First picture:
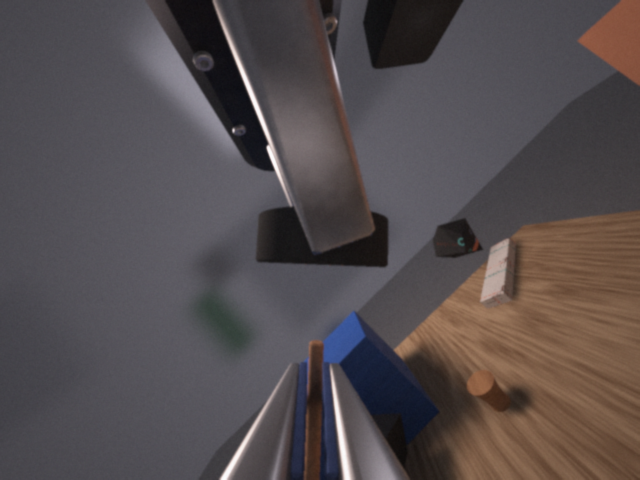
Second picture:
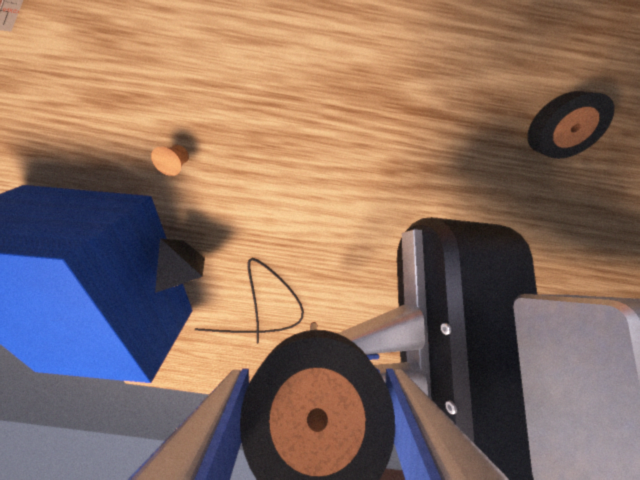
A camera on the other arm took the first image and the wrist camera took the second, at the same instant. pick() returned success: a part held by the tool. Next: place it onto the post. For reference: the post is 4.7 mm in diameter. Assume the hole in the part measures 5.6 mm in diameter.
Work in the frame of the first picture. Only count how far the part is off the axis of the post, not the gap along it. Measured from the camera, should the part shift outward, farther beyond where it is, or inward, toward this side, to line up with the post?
Outward
